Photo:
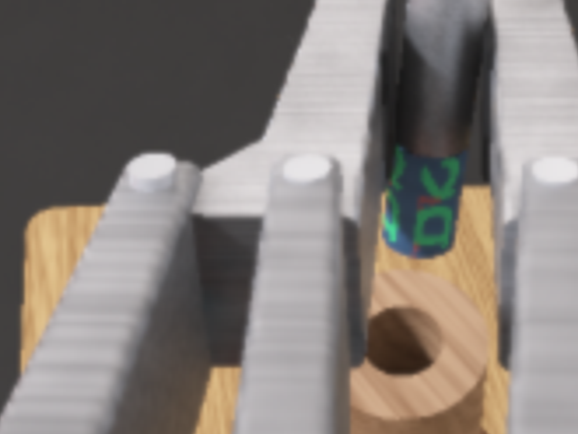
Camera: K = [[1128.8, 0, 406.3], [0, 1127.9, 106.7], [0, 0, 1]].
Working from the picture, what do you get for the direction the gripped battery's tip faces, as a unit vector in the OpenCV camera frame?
[-0.10, 0.88, 0.47]
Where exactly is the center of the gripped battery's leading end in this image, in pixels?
(418, 239)
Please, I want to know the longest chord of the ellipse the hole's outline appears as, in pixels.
82
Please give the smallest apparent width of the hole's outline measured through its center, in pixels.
70
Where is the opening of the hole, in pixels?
(402, 340)
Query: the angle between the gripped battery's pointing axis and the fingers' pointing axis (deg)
92
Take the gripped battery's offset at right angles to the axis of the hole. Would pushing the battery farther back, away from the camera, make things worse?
Yes
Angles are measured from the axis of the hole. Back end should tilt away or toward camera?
toward
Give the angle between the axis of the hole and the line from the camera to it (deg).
33
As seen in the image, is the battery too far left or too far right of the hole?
Too far right
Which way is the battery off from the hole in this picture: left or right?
right
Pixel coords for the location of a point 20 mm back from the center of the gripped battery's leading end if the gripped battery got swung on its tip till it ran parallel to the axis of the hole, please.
(419, 145)
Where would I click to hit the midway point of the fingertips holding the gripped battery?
(439, 56)
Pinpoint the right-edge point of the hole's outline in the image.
(443, 340)
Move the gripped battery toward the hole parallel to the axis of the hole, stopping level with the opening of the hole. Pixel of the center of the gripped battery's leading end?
(417, 312)
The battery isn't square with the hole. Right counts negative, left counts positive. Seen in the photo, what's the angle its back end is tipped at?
-6°
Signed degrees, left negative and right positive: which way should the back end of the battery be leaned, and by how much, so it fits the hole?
-6°
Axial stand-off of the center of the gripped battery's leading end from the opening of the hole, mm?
18.5 mm
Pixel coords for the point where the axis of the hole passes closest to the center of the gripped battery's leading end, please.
(401, 267)
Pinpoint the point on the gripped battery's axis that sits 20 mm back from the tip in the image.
(433, 118)
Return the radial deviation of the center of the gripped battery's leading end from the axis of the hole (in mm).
5.5
